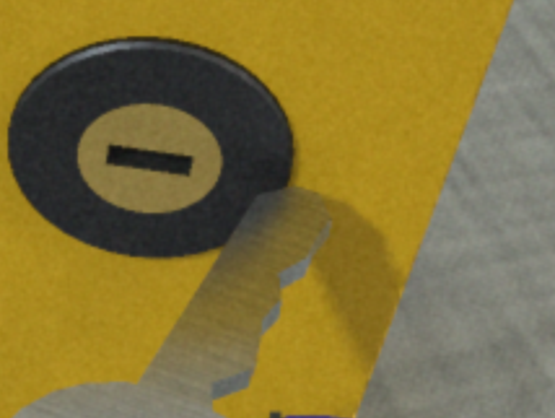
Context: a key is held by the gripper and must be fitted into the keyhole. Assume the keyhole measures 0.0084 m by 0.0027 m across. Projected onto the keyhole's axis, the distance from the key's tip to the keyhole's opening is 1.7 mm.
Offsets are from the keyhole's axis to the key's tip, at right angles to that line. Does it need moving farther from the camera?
No.
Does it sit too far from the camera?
Yes.
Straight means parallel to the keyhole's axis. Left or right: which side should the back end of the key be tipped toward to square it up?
Right
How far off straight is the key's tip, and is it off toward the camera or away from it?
3°, away from the camera
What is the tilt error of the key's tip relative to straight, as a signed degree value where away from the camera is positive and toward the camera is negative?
+3°
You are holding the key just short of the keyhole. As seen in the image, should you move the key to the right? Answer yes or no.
No
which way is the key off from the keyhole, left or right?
right
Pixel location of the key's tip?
[306, 198]
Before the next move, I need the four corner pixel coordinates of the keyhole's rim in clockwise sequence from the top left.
[108, 143], [194, 156], [189, 176], [105, 163]
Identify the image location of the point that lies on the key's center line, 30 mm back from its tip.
[183, 403]
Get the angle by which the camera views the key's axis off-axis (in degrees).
43°
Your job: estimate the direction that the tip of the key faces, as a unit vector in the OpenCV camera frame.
[0.41, -0.64, 0.65]
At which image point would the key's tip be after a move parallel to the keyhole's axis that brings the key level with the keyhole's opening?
[306, 186]
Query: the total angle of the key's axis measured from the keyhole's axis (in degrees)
21°
